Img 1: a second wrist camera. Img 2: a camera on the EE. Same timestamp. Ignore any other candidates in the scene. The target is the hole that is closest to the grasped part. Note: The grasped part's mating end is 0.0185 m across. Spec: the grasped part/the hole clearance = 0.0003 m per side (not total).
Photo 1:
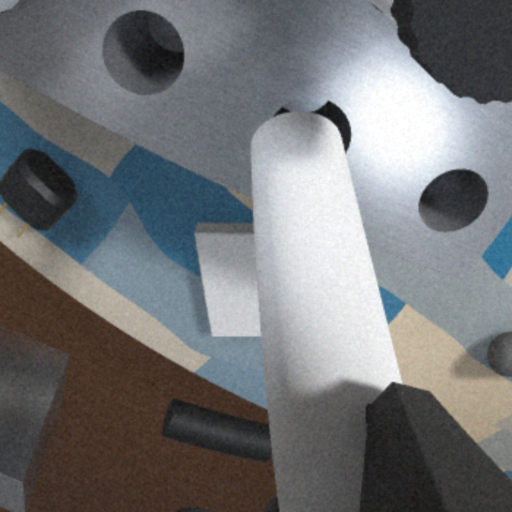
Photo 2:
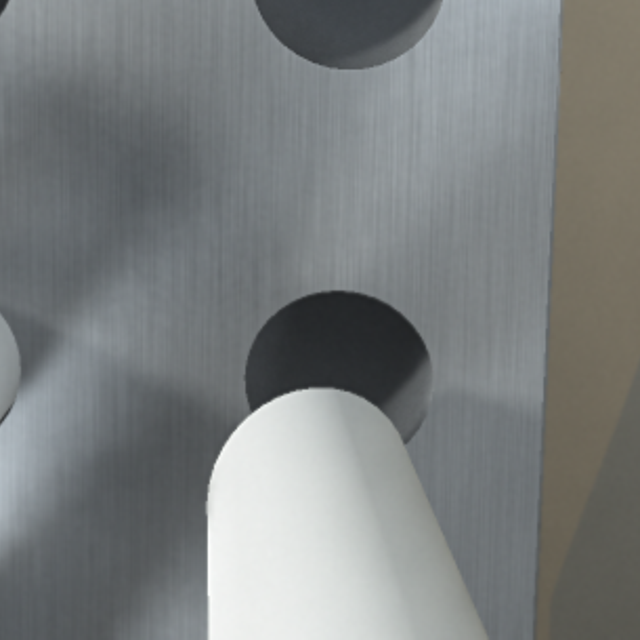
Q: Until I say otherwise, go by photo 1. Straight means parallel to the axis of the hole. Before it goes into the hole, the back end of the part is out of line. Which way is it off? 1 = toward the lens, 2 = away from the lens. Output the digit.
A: 2
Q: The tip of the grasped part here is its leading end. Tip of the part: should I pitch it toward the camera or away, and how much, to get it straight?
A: Away, 18°
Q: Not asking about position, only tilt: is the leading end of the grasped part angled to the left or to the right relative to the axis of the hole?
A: left
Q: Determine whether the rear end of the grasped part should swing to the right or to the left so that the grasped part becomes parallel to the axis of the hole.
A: left
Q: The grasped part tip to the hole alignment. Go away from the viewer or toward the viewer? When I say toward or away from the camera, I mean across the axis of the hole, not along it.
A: away
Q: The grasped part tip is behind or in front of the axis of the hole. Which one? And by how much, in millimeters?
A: in front, 3.4 mm
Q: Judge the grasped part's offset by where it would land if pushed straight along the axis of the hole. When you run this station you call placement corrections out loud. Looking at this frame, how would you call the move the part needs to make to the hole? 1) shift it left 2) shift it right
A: 2
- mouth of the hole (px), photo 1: (309, 136)
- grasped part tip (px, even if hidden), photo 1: (295, 143)
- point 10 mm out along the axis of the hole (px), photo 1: (312, 155)
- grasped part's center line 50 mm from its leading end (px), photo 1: (332, 382)
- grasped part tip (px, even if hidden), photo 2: (310, 488)
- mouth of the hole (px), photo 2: (339, 381)
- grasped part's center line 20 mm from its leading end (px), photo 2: (333, 598)
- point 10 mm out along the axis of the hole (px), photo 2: (323, 439)
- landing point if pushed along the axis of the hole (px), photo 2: (327, 422)
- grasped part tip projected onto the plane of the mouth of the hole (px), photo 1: (294, 123)
